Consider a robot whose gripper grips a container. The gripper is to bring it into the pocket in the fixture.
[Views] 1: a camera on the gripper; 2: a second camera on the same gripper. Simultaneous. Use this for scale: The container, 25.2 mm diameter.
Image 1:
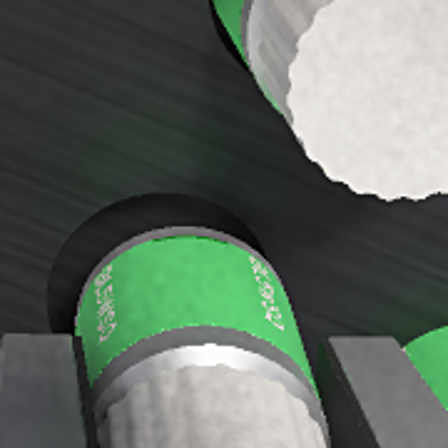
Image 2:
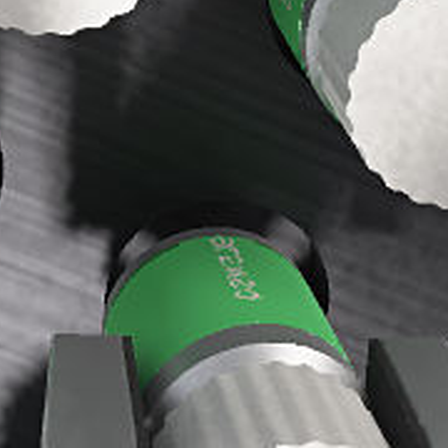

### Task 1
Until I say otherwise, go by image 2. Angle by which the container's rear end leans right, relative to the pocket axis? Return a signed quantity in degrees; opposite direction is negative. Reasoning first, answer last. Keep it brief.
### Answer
Leading end at (203, 314)
20 mm back along its center line: (245, 423)
If it were straight, that would be at (232, 424)
The difference has a component of 13.8 px right
At about 9.55 px/mm, that's 13.8 / 9.55 = 1.4 mm
Its rear end leans asin(1.4 / 20) = 4° that way, so its leading end points left
Answer: 4
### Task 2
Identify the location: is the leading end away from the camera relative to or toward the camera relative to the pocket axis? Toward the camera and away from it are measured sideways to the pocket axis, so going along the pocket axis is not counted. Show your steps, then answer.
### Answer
Image 2: leading end at (203, 314), pocket at (217, 303)
Image 1: leading end at (181, 313), pocket at (159, 296)
Let g be the gap along the axis, d the offset away from image 2's camera, and s the offset to the right in image 2
s ≈ -2.0 mm
In image 2 it looks 0.8 mm out along the axis: 0.55 g + 0.83 d + 0.01 s = 0.8
In image 1 it looks 2.5 mm out along the axis: 0.55 g - 0.84 d = 2.5
Solving: g = 3.0 mm, d = -1.0 mm
Answer: Toward
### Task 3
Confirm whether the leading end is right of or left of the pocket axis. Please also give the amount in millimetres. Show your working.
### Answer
Leading end at (203, 314), pocket at (217, 303)
Gap along the axis ≈ 3.0 mm
Pushed straight in, it lands at (199, 300)
Its miss has a component of 16.3 px left
Scale that way ≈ 8.19 px/mm
Offset = 16.3 / 8.19 = 2.0 mm
Answer: 2.0 mm left
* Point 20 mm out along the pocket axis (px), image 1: (188, 401)
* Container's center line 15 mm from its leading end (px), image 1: (194, 393)
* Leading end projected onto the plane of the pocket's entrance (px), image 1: (177, 298)
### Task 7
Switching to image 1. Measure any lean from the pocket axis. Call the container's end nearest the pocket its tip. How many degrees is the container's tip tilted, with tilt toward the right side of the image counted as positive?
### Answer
4°
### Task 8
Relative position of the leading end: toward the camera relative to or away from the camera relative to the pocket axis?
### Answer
Away
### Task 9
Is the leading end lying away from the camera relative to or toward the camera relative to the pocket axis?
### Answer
Away
